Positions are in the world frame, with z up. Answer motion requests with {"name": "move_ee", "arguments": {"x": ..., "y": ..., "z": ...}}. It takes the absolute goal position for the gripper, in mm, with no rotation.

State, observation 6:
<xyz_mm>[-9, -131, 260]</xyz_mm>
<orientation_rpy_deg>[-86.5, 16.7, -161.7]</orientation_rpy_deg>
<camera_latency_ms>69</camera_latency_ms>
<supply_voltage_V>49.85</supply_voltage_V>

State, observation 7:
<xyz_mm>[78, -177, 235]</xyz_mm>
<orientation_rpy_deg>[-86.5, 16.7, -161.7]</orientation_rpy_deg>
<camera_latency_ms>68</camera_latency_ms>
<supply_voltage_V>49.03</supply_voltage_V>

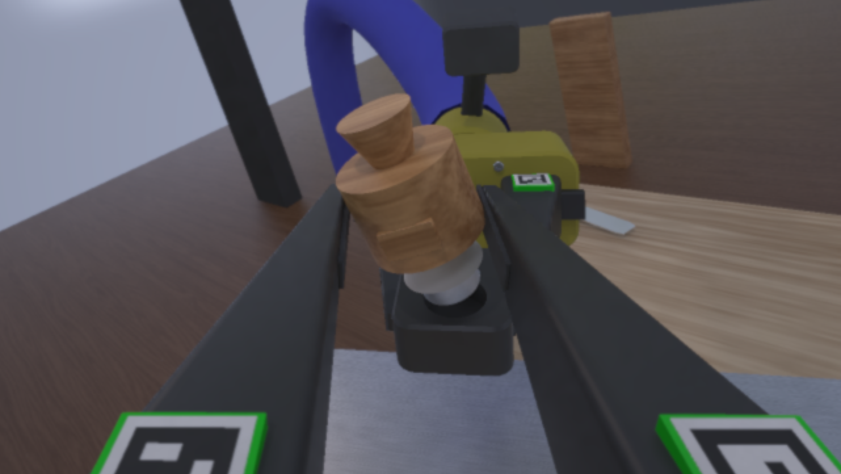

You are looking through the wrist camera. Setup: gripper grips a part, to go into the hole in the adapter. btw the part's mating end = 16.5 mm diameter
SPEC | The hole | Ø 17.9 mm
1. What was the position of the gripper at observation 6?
[-9, -131, 260]
